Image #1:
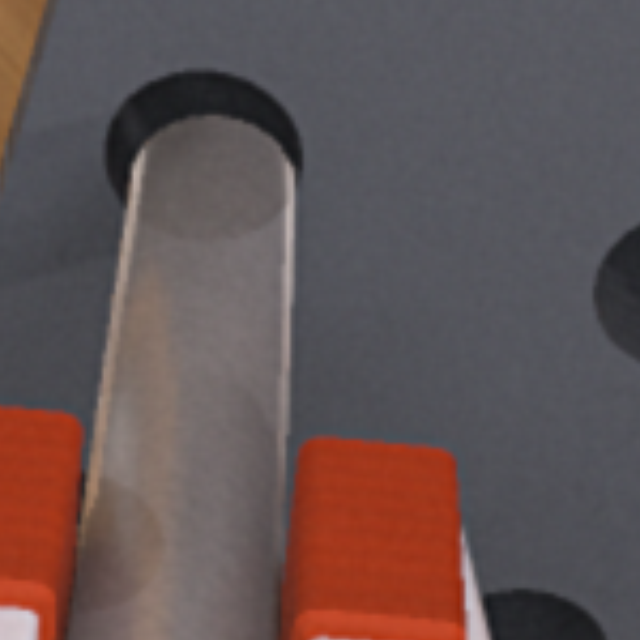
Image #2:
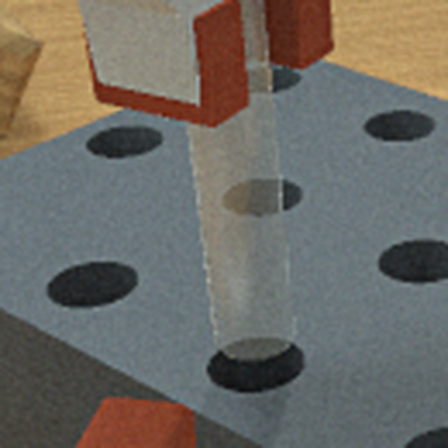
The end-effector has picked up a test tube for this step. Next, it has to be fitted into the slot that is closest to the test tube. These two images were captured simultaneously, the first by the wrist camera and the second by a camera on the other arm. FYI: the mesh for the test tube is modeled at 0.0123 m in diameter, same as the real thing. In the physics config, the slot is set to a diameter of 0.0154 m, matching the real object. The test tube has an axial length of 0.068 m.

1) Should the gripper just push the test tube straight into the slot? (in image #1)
Yes. It's lined up and straight, so slide it straight in.
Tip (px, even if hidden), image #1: [213, 180]
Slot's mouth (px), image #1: [203, 157]
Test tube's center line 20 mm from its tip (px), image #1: [200, 331]
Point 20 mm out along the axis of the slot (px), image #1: [188, 304]
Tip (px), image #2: [256, 340]
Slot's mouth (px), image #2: [256, 364]
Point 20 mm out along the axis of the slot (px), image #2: [244, 254]
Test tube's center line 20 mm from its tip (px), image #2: [243, 229]
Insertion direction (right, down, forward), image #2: [-0.01, 0.87, 0.50]
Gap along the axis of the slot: 3.7 mm
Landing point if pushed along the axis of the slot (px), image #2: [258, 360]
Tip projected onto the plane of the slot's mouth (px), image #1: [216, 154]
